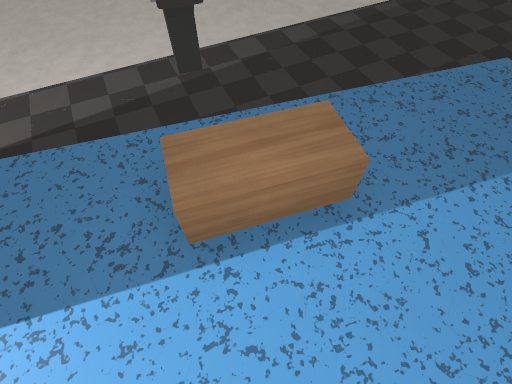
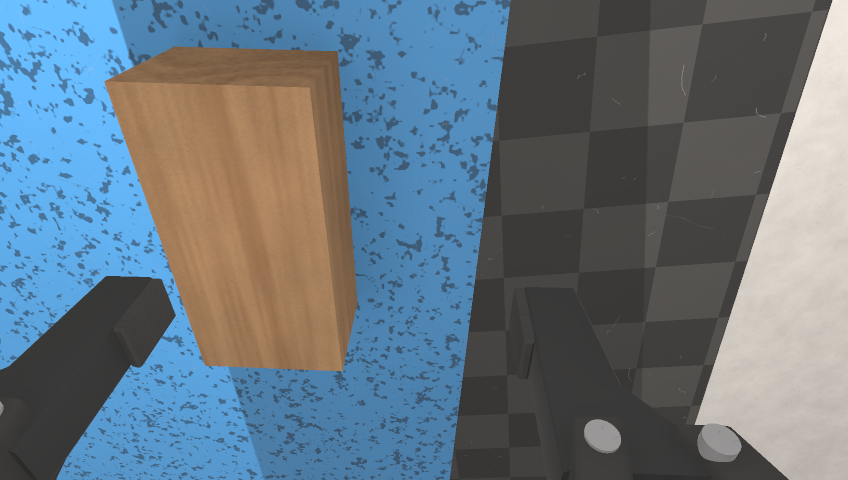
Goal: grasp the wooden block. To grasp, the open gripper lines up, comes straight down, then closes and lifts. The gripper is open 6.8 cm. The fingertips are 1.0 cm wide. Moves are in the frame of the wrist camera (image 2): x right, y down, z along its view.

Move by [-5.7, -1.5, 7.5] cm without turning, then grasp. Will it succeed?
No.

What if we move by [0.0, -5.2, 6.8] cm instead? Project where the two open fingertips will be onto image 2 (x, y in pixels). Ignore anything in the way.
[275, 120] and [474, 124]

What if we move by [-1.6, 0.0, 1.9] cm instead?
[146, 287] and [430, 294]
